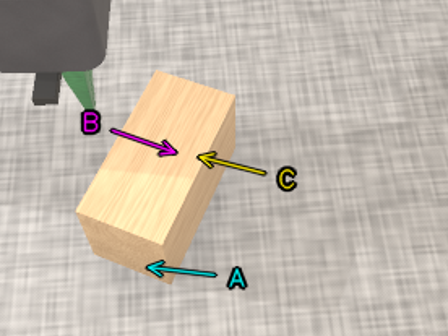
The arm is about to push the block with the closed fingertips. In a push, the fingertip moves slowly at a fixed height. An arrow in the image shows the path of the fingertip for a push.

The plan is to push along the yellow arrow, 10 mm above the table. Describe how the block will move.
It slides, and turns counterclockwise by about 20° (seen from above).

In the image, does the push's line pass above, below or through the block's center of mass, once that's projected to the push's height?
Above it

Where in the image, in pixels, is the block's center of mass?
(163, 176)

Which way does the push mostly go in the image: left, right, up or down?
left

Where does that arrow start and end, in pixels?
From (264, 173) to (200, 157)
